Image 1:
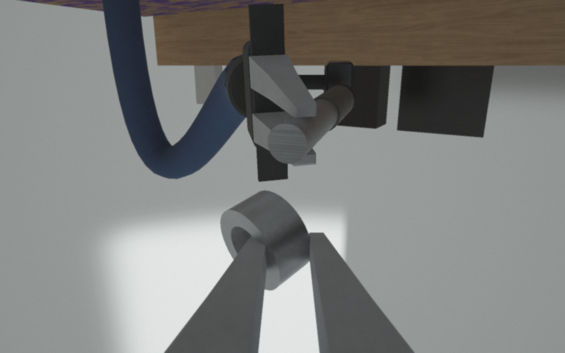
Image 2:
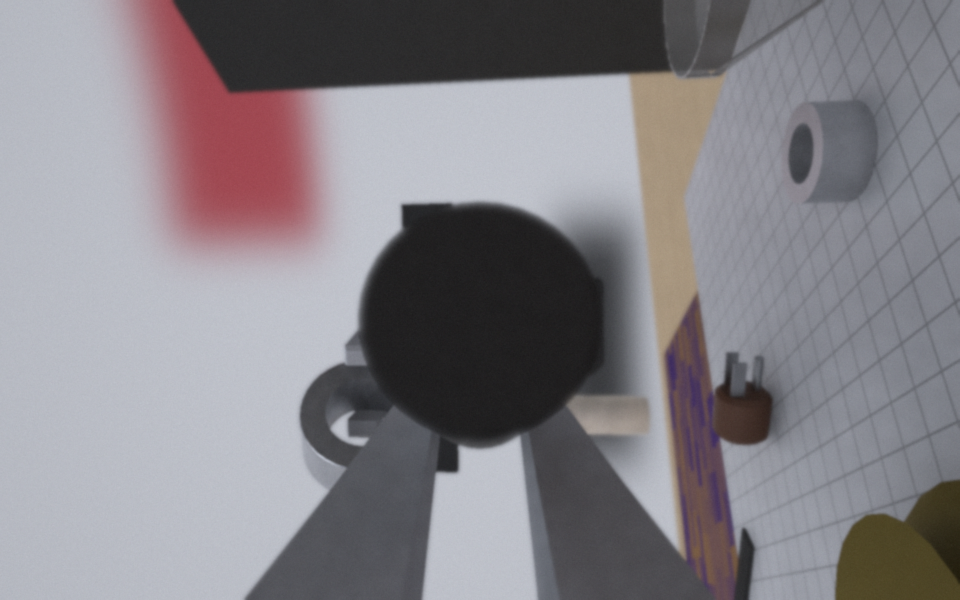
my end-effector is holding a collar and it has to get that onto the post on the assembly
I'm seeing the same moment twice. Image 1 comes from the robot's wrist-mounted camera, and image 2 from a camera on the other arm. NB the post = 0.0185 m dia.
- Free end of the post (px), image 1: [287, 144]
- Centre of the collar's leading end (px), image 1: [280, 228]
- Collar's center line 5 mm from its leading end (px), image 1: [272, 234]
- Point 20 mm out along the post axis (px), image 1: [270, 158]
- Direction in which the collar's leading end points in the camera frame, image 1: [0.72, -0.41, 0.56]
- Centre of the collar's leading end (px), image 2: [365, 410]
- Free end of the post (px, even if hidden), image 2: [480, 412]
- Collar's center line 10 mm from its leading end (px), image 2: [364, 428]
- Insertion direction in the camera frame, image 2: [0.00, -0.24, -0.97]
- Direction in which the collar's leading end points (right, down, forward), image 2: [0.16, -0.65, -0.74]
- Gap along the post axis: 16.1 mm
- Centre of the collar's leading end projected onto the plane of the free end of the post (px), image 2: [354, 406]
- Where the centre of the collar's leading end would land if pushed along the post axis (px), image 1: [292, 212]
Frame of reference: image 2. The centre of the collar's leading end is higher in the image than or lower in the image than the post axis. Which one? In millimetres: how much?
1.8 mm higher
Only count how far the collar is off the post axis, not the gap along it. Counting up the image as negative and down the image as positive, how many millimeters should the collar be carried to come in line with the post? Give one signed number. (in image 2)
+1.8 mm
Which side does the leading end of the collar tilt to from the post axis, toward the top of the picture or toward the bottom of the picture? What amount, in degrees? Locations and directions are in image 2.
27° up
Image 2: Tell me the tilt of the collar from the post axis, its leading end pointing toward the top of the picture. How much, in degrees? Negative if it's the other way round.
+27
